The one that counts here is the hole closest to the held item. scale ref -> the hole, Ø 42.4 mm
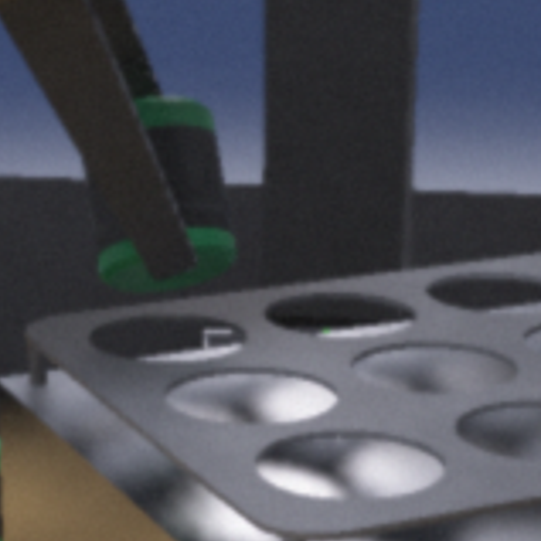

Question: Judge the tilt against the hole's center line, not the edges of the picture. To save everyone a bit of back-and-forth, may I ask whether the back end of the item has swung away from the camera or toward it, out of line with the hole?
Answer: Away

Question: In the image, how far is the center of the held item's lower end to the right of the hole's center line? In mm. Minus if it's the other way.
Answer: +0.7

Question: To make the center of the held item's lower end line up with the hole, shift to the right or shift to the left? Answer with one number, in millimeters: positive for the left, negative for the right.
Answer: +0.7

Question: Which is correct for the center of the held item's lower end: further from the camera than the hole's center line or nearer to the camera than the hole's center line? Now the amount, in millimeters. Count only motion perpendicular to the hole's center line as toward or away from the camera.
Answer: Hard to tell from this view: probably between 1.0 mm nearer and 13.0 mm further. I'd look again from closer, or from another side.

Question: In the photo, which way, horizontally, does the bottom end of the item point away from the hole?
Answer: Right

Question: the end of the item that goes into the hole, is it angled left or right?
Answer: right
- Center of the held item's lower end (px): [170, 273]
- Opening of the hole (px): [168, 336]
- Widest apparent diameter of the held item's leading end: 123 px
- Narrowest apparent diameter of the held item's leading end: 32 px
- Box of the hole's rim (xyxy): [88, 313, 247, 361]
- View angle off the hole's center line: 73°
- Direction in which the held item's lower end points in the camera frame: [0.16, 0.98, -0.15]
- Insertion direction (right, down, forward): [0.01, 0.93, 0.38]
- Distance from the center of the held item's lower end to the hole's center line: 2.2 mm
